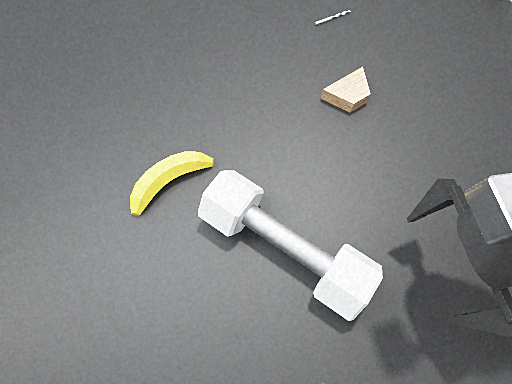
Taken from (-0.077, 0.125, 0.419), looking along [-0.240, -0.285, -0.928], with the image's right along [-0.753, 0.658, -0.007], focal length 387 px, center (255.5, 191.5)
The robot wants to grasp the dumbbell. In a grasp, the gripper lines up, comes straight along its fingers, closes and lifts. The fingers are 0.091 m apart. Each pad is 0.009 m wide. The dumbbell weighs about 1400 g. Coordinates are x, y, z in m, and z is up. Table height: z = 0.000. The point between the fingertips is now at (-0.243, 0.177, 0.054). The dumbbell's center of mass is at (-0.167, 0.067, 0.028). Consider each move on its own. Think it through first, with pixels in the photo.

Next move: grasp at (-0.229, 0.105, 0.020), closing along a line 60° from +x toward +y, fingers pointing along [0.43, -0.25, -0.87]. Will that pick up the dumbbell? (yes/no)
Open fingertips: (342, 191) and (366, 272)
Their height above the table: 0.020 m
Way in: a finger hits the dumbbell at (381, 269).
Answer: no

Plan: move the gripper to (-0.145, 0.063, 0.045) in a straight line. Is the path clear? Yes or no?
Path of the gripper's tip: (428, 267) to (269, 247)
Height above the table: 0.054 m to 0.045 m
After 0.071 m, a finger hits the dumbbell at (365, 305).
Answer: No

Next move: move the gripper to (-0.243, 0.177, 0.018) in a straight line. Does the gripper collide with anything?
Path of the gripper's tip: (428, 267) to (413, 274)
Height above the table: 0.054 m to 0.018 m
Nothing is in the way.
Answer: No.
